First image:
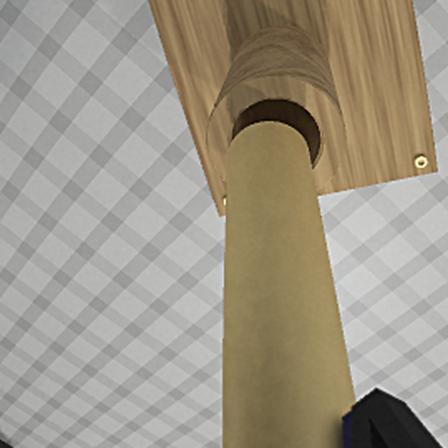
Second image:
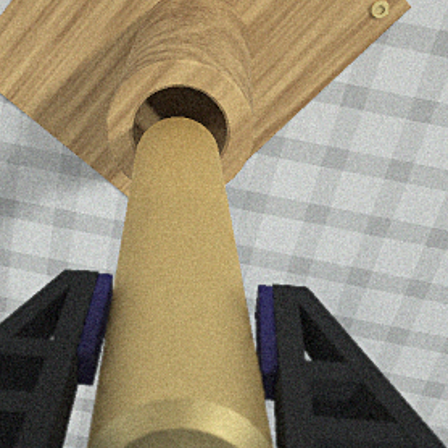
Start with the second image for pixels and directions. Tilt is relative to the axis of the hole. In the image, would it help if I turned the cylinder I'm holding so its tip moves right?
Yes
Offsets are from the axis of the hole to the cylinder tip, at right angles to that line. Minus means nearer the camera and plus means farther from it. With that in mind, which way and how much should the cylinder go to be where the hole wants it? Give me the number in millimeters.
-1.4 mm
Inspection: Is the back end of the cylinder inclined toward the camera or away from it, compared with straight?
The back end is inclined 9° toward the camera.
